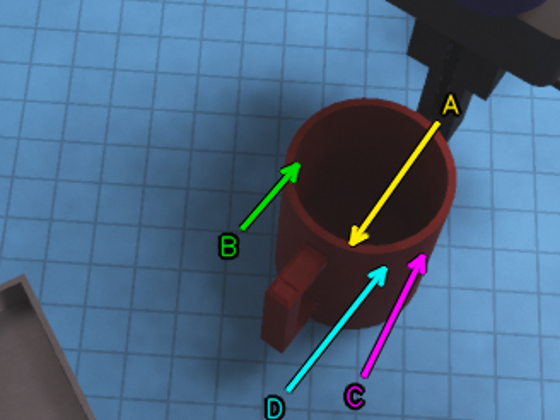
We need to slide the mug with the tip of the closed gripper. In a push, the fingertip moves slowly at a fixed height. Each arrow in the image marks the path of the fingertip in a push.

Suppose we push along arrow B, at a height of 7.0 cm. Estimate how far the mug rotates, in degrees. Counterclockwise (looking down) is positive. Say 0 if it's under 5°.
-27
